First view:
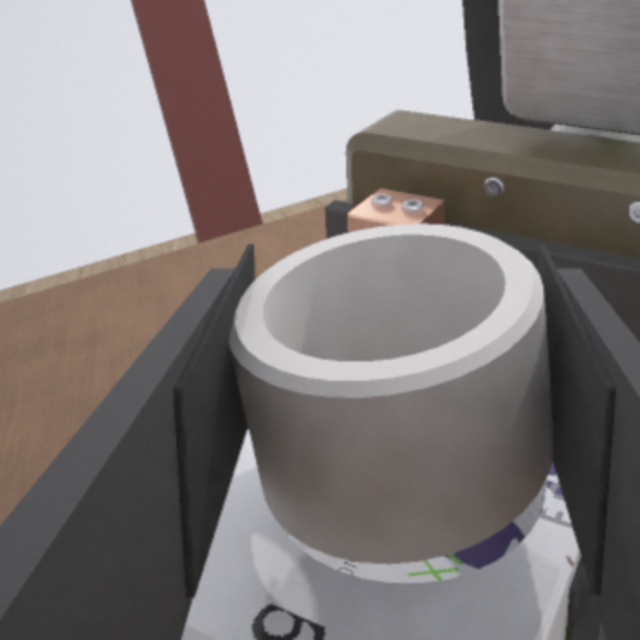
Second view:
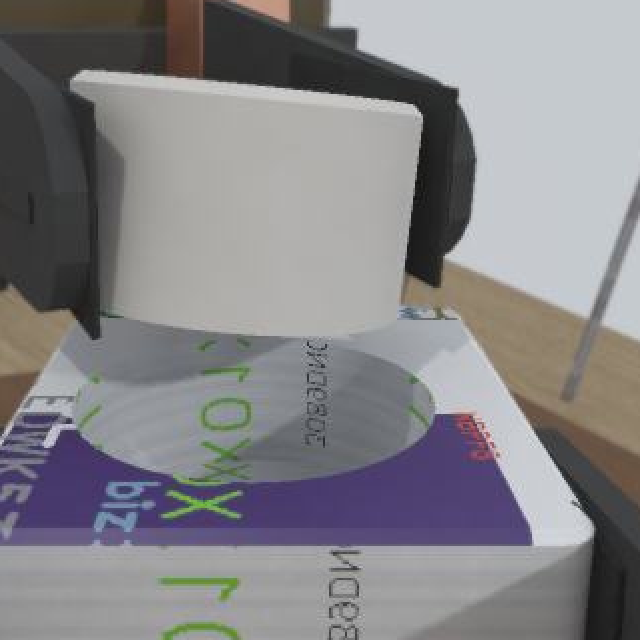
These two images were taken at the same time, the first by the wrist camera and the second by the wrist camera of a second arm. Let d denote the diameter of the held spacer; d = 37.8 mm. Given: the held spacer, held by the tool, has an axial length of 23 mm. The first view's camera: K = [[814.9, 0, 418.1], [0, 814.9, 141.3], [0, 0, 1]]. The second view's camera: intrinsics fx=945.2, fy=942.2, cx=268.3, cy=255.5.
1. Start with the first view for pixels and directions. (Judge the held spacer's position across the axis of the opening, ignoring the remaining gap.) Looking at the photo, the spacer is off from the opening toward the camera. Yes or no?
Yes

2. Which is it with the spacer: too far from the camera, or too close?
Too close to the camera, 6.8 mm.

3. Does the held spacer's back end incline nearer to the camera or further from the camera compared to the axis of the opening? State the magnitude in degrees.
2.2° nearer

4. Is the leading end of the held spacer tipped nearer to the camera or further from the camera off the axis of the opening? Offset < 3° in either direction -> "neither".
neither

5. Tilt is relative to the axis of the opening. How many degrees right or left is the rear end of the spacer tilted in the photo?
7.5° left.
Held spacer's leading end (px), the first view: (407, 443)
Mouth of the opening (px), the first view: (407, 471)
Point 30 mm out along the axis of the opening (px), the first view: (409, 278)
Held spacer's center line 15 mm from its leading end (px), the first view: (392, 344)
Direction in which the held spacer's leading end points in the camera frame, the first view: [0.12, 0.94, 0.33]
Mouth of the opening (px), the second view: (254, 397)
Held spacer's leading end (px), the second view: (229, 293)
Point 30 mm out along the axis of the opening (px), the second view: (252, 118)
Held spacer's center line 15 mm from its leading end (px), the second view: (242, 159)
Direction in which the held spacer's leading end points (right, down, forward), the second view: [-0.10, 0.98, 0.15]
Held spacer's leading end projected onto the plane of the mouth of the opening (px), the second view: (230, 376)
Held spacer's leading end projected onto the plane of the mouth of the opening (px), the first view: (406, 506)

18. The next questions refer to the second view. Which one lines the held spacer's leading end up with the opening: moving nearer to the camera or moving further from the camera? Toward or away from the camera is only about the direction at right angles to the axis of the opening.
Nearer

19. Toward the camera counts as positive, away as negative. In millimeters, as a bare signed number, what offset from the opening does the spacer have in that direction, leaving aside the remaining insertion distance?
-6.3

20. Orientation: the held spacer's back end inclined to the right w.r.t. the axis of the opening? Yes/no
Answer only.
Yes

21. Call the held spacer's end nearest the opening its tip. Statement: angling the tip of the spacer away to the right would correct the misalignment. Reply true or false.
true

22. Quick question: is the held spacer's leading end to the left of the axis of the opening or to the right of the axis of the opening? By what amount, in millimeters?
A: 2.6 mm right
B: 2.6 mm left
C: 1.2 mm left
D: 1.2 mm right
B
